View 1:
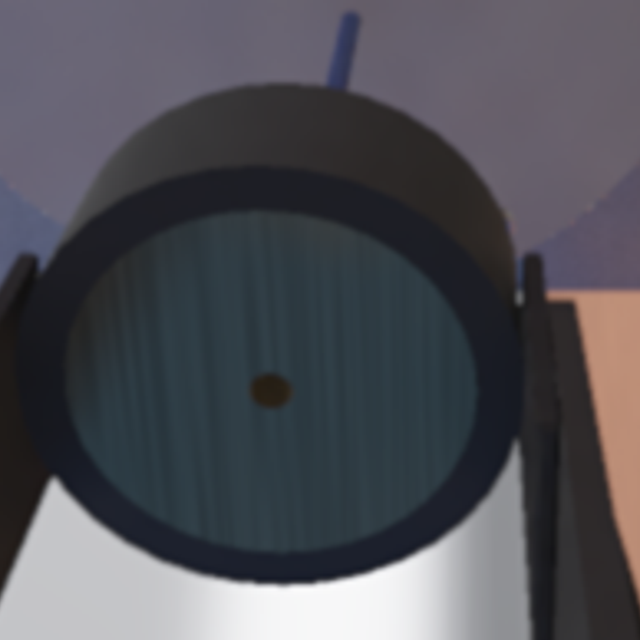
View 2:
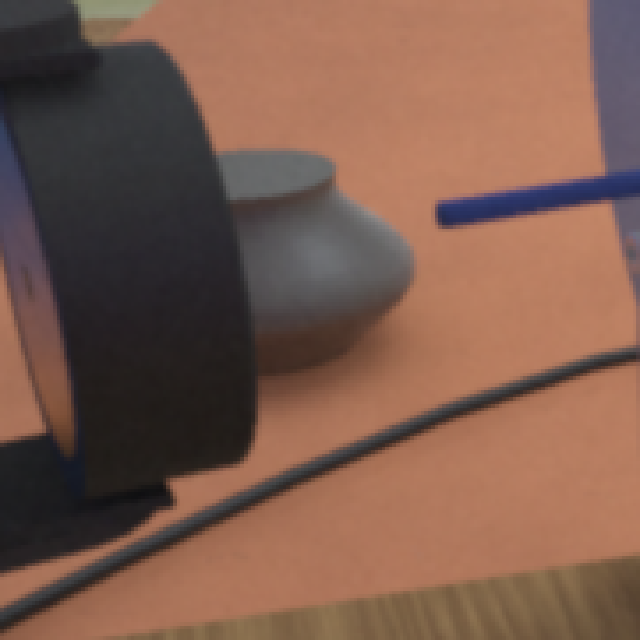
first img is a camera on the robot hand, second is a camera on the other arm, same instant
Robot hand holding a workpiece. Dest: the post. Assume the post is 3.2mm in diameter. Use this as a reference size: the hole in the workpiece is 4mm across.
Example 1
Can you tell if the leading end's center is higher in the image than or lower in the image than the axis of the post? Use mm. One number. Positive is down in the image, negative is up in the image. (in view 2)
+0.1
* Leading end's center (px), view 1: [295, 281]
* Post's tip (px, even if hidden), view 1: [321, 154]
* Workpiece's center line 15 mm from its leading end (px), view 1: [274, 375]
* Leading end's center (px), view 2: [196, 256]
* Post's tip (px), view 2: [438, 216]
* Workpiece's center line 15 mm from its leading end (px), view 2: [50, 280]
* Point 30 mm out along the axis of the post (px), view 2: [171, 260]
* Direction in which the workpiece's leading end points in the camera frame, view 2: [0.87, -0.22, 0.45]
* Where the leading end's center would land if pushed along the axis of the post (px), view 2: [438, 216]
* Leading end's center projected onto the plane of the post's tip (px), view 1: [322, 154]
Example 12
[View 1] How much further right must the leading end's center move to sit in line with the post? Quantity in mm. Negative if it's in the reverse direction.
-0.1
